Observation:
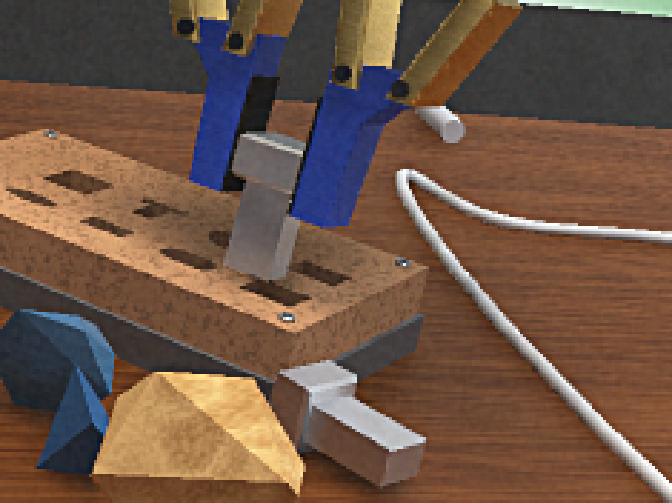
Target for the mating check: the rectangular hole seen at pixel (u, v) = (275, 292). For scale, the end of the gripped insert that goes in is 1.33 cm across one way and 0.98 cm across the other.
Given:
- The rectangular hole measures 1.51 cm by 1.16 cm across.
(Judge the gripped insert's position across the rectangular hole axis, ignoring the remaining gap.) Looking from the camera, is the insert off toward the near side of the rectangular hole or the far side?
Far side
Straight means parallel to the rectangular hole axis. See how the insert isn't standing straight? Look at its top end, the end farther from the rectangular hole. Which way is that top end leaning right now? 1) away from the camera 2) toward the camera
1
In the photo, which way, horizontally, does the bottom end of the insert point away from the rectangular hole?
Left
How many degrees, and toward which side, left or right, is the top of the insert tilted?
3 degrees, right
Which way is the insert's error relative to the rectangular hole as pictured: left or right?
Left
